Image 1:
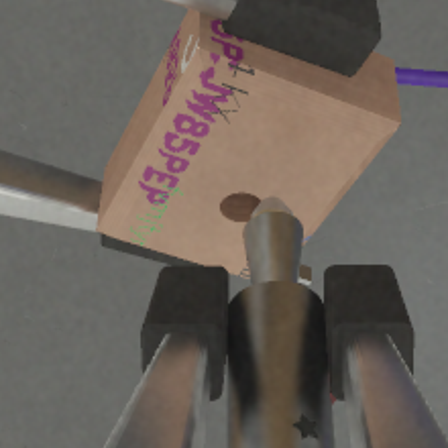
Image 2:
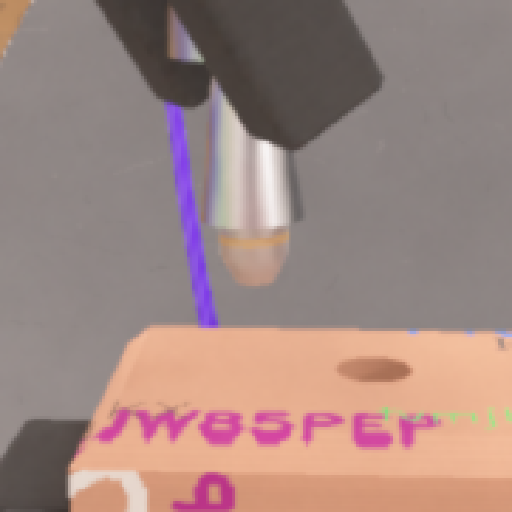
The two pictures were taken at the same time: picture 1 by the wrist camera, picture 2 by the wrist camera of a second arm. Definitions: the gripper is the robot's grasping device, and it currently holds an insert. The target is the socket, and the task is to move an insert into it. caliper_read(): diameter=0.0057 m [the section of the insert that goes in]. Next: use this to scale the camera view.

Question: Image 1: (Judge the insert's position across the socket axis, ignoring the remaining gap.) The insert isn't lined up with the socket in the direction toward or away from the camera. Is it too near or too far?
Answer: Too near
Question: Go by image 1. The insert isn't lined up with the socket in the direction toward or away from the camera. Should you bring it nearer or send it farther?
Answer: Farther
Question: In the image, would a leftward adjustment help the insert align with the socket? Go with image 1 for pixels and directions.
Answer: Yes
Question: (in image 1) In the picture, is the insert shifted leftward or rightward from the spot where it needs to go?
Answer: It's shifted rightward.
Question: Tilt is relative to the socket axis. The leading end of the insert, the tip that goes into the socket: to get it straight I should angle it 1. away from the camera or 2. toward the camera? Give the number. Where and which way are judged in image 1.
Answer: 2
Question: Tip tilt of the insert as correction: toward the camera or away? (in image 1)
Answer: As correction, the tip should be tilted 2° toward the camera.
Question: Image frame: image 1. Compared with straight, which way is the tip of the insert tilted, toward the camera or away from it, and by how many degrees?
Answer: Away from the camera, 2°
